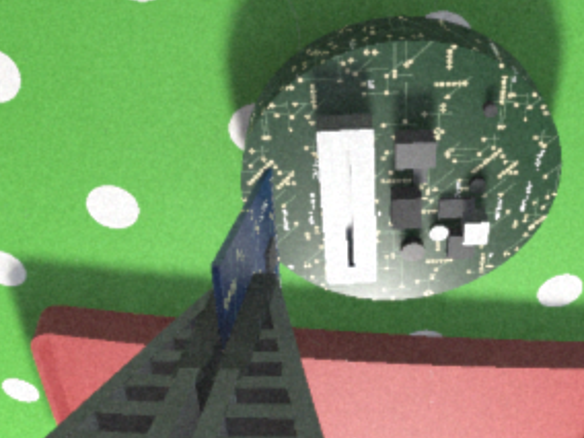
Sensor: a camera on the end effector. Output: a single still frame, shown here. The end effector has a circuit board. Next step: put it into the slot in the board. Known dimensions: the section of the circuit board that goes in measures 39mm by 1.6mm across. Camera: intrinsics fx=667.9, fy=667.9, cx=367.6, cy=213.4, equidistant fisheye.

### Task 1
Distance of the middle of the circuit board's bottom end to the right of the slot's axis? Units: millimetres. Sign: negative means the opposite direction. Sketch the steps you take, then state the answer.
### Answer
Leading end at [274, 244], slot at [348, 213]
Gap along the axis ≈ 10.0 mm
Pushed straight in, it lands at [276, 217]
Its miss has a component of 72.7 px to the left
Scale that way ≈ 3.91 px/mm
Offset = 72.7 / 3.91 = 18.6 mm
Answer: -18.6
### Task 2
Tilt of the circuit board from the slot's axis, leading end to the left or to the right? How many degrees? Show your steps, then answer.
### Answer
Leading end at [274, 244]
10 mm back along its center line: [269, 259]
If it were straight, that would be at [272, 273]
The difference has a component of 3.3 px to the left
At about 4.28 px/mm, that's 3.3 / 4.28 = 0.8 mm
Its tail end leans asin(0.8 / 10) = 5° that way, so its leading end points to the right
Answer: Right, 5 degrees
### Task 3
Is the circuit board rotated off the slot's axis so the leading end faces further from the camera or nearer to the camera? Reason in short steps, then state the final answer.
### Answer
Leading end at [274, 244]
10 mm back along its center line: [269, 259]
If it were straight, that would be at [272, 273]
The difference has a component of 11.2 px nearer to the camera
At about 3.06 px/mm, that's 11.2 / 3.06 = 3.7 mm
Its tail end leans asin(3.7 / 10) = 22° that way, so its leading end points further from the camera
Answer: Further
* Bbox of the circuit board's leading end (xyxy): [265, 167, 283, 314]
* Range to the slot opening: 17.1 cm
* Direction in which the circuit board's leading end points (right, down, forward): [0.00, -0.32, 0.95]
